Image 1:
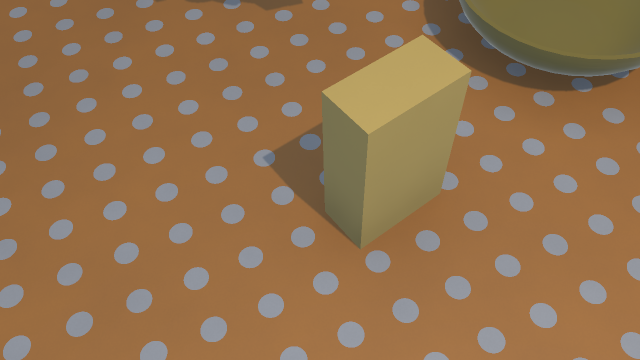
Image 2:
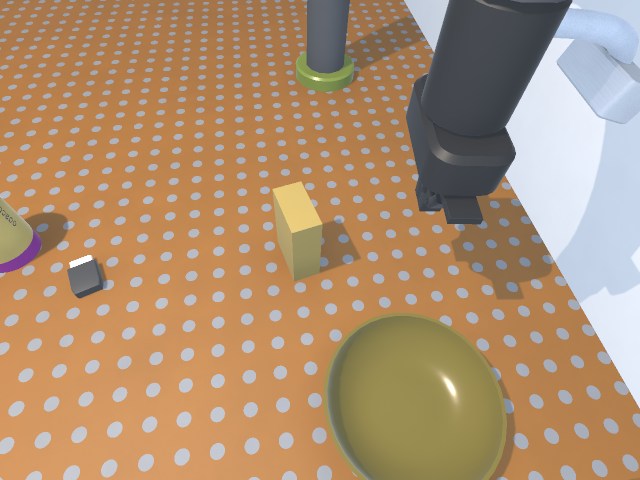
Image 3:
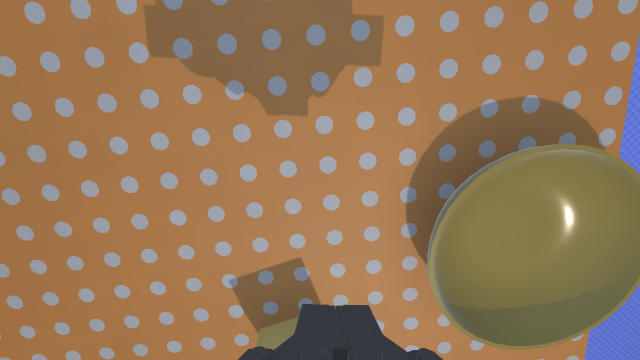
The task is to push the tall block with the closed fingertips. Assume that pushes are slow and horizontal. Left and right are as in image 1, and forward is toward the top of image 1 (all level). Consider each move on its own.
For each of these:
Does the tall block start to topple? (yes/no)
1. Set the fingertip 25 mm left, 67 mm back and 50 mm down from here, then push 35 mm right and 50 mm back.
yes
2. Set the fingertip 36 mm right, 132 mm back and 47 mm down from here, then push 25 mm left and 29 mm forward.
yes
